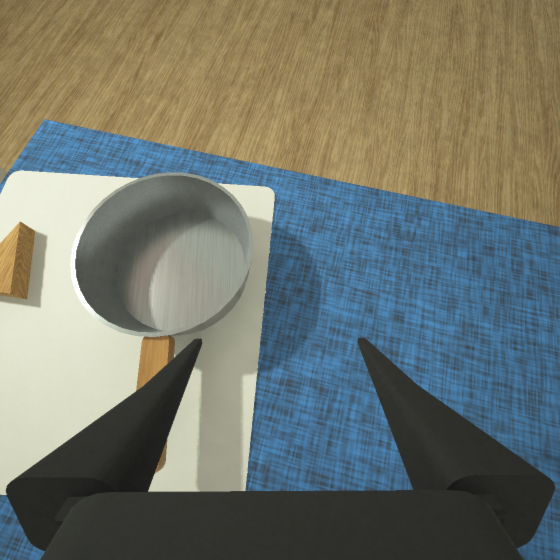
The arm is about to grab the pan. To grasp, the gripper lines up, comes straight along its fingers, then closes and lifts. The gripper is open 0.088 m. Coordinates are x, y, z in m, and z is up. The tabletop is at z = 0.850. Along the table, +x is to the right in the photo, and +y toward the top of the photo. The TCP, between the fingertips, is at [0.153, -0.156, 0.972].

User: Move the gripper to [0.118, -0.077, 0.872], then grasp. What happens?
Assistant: It swings in the fingers, since they grip too far from its center of mass.

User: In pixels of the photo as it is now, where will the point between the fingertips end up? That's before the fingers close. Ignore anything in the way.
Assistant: [243, 273]

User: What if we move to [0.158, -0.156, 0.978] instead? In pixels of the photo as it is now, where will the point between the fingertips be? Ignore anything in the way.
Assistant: [288, 339]

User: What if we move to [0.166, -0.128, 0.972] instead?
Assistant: [301, 294]

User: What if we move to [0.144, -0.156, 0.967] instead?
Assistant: [264, 342]

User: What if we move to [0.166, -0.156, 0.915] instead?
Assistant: [297, 351]
